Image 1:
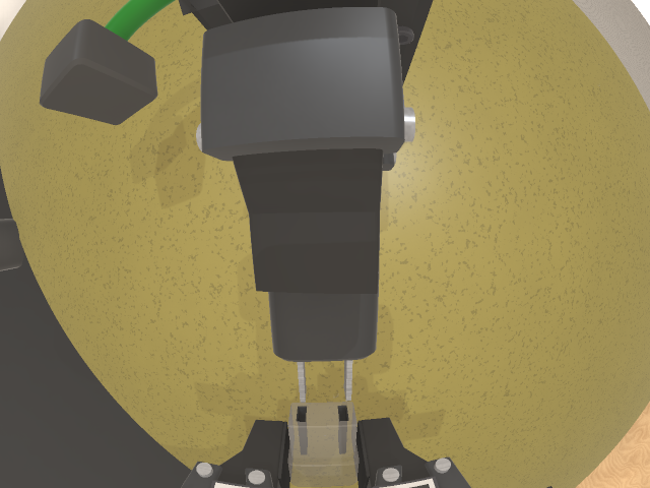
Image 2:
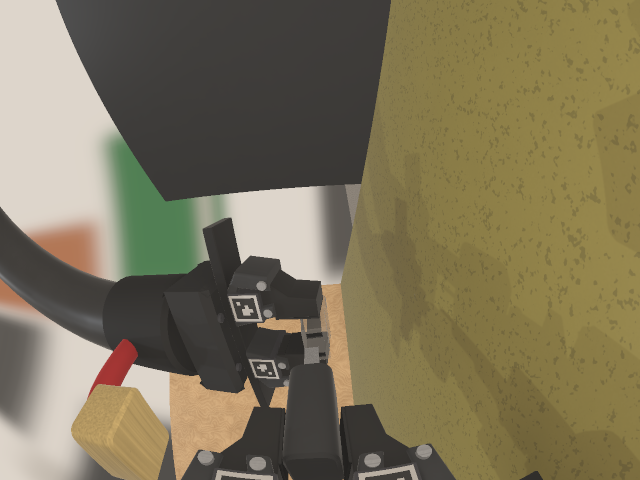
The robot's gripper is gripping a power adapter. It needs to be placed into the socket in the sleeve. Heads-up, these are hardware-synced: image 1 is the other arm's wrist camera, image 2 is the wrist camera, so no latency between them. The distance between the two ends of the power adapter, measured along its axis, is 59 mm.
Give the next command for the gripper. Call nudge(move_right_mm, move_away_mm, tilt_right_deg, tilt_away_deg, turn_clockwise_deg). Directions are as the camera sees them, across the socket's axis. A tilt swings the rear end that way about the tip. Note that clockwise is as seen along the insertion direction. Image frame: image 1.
nudge(-1.0, 1.5, 0, 1, 1)

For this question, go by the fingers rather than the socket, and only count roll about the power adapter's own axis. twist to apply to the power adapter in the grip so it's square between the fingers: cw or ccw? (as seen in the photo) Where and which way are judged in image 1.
cw
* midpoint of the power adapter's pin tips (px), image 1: (325, 396)
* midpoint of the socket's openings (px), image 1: (322, 413)
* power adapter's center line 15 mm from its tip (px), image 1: (324, 352)
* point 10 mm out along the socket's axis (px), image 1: (321, 388)
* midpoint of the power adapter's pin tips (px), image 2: (313, 358)
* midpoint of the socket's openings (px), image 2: (316, 345)
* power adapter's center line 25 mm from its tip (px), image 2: (314, 398)
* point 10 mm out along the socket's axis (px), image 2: (317, 358)
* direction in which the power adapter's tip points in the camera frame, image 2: [-0.02, -0.27, 0.96]
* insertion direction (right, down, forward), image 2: [-0.04, -0.27, 0.96]
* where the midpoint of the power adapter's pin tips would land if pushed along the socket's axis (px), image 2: (313, 347)
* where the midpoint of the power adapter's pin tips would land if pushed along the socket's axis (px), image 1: (325, 416)

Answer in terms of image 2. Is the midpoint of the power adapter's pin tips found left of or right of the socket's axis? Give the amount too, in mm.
1.4 mm left
